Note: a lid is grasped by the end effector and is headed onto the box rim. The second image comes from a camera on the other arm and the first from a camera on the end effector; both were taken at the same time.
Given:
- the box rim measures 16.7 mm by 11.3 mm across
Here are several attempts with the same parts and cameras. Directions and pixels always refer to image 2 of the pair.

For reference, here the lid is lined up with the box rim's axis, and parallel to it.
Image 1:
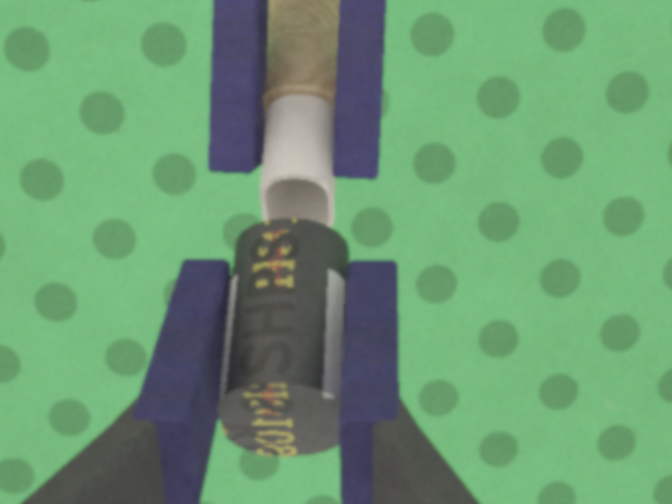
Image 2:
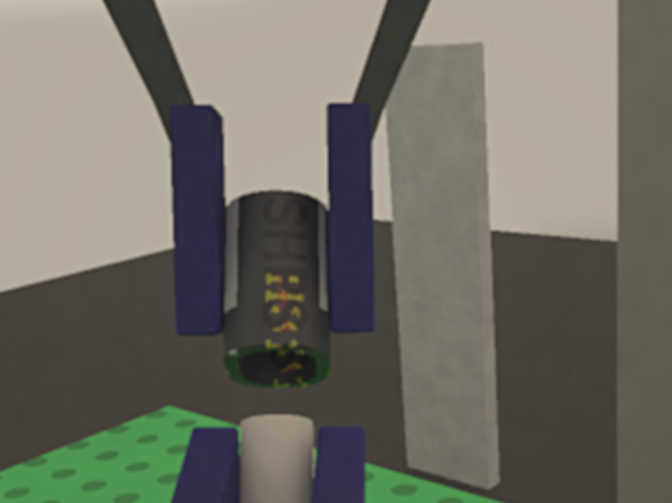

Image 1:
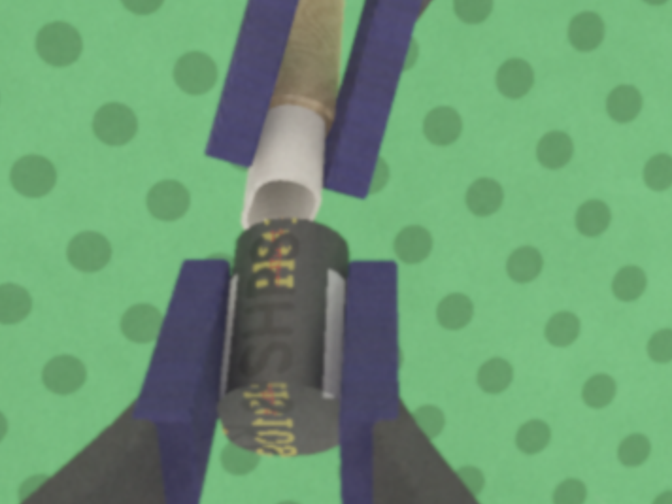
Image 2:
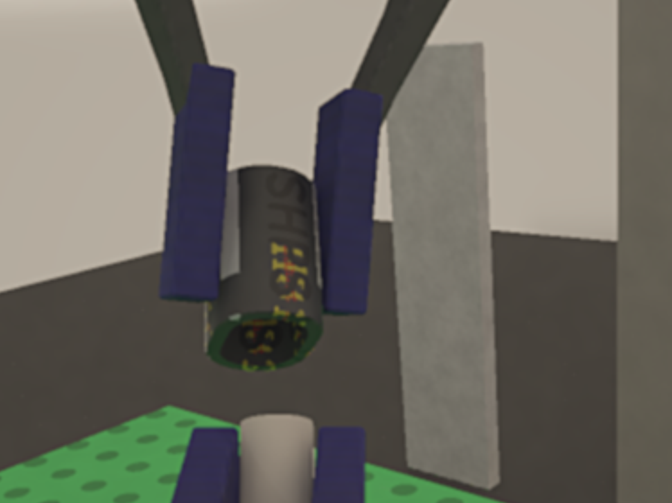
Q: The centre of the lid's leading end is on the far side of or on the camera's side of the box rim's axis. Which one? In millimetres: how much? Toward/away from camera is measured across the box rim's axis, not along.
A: camera's side, 3.9 mm
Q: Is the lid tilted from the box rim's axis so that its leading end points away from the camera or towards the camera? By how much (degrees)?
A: towards, 5 degrees
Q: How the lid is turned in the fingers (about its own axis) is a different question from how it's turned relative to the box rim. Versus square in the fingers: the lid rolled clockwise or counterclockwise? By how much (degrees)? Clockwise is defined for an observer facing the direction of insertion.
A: 0 degrees
